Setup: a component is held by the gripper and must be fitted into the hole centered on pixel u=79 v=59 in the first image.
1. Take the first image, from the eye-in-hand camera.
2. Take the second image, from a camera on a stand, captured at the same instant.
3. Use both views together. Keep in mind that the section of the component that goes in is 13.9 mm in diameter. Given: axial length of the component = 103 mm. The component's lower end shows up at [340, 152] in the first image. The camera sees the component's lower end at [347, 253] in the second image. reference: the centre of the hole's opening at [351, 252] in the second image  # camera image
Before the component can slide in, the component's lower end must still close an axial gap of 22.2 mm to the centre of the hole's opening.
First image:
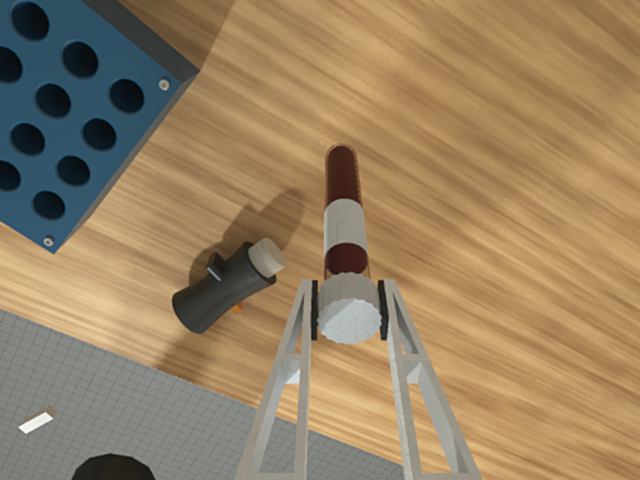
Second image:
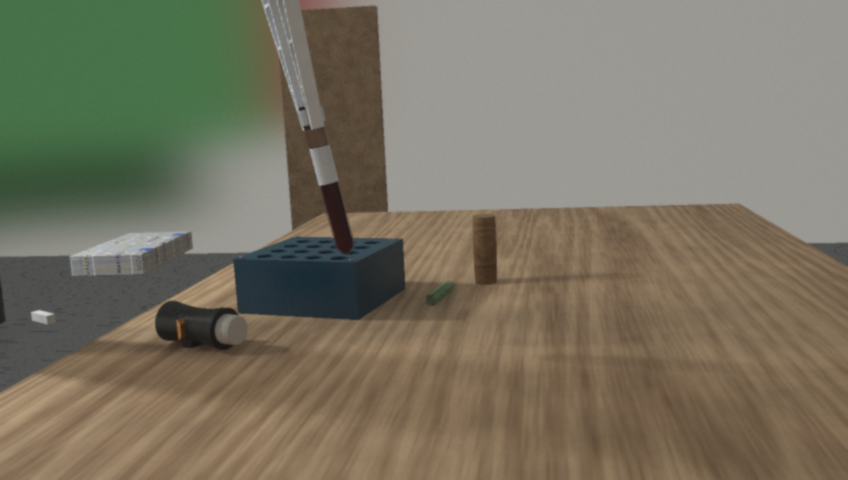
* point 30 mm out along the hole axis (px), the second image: [349, 217]
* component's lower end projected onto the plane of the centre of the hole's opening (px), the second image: [349, 283]
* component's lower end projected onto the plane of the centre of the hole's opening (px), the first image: [337, 139]

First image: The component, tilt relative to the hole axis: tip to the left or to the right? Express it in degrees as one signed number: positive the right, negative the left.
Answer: +3
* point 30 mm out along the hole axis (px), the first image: [48, 67]
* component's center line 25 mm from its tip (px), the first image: [342, 180]
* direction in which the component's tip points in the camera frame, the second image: [0.23, 0.95, 0.19]

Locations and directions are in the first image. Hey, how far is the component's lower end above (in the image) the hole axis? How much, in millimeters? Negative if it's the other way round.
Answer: -36.8

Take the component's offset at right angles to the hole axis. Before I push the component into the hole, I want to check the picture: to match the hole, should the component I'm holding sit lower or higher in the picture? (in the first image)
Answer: higher

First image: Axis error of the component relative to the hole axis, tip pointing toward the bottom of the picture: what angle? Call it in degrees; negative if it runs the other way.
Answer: -10

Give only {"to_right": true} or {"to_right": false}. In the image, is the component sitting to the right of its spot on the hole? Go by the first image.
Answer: {"to_right": true}

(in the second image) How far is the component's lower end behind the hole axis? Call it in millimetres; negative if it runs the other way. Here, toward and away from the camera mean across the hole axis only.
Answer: -118.4
